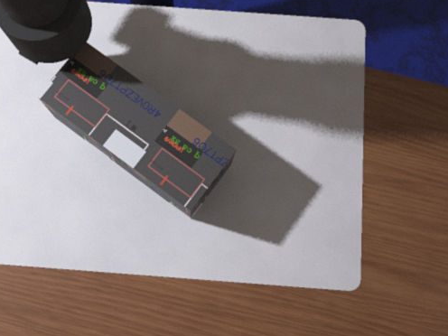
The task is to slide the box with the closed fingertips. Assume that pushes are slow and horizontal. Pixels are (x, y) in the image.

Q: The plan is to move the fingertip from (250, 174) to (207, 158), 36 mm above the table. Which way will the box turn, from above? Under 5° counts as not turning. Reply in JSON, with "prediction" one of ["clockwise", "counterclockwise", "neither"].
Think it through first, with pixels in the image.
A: In the image, it goes mostly left.
The center of mass is at (139, 132).
The push's line passes through the center of mass.
Pushing left, through the center of mass, slides it with almost no turn.
Answer: {"prediction": "neither"}
